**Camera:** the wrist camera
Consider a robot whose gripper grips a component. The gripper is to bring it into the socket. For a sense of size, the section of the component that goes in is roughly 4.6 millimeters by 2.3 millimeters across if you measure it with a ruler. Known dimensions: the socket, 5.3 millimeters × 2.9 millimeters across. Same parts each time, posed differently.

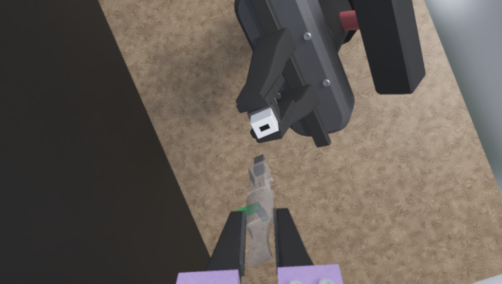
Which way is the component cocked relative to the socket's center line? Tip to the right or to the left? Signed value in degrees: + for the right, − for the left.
0

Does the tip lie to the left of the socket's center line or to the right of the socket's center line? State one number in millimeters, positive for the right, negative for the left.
-3

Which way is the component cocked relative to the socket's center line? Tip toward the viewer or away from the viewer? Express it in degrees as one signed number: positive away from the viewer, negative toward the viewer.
0
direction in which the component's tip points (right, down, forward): [0.02, -0.47, 0.88]

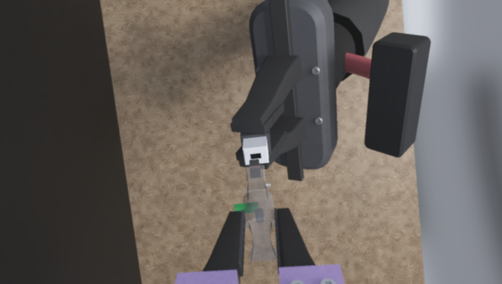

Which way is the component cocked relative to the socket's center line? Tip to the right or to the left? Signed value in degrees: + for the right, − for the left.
-3

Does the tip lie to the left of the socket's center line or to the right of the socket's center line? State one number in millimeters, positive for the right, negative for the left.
-1

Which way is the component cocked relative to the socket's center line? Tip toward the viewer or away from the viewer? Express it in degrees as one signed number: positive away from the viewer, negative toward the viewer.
3
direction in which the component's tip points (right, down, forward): [-0.04, -0.43, 0.90]
